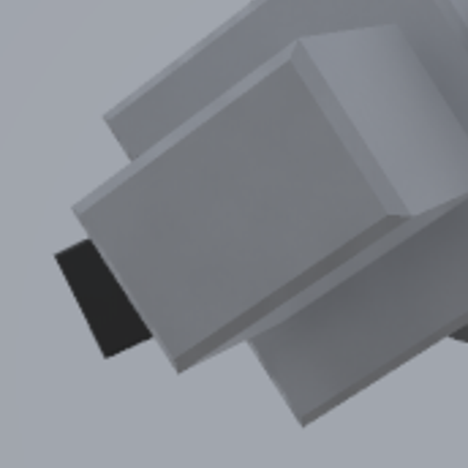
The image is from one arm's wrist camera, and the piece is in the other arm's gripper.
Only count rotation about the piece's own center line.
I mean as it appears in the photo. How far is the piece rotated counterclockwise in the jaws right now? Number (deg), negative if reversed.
8.6
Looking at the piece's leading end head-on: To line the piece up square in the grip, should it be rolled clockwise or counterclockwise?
Clockwise
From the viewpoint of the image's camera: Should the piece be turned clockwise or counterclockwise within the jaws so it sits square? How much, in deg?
Clockwise, 8.6°
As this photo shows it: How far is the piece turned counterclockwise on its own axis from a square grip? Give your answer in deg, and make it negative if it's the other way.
8.6
